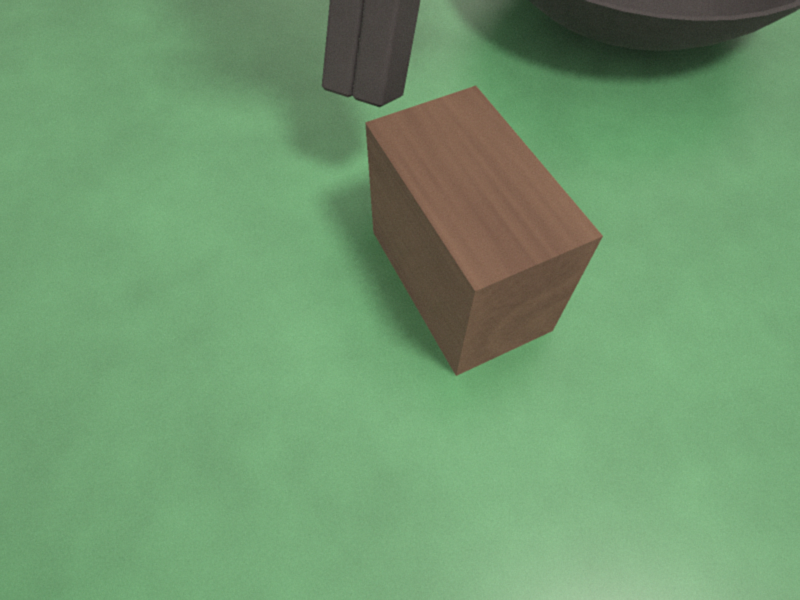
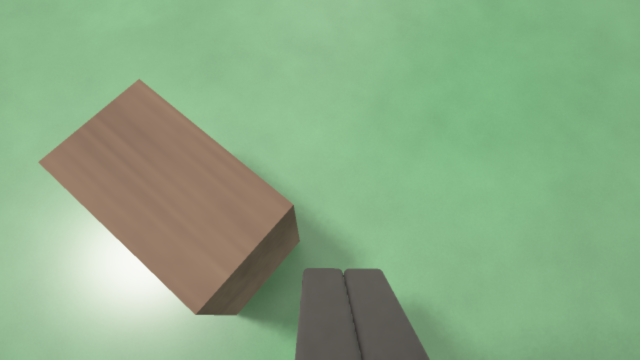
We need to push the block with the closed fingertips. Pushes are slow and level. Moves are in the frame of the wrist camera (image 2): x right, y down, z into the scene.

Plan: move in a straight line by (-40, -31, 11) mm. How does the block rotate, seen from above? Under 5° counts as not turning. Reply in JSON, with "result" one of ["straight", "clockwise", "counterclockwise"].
{"result": "counterclockwise"}

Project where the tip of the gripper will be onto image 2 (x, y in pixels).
(233, 208)
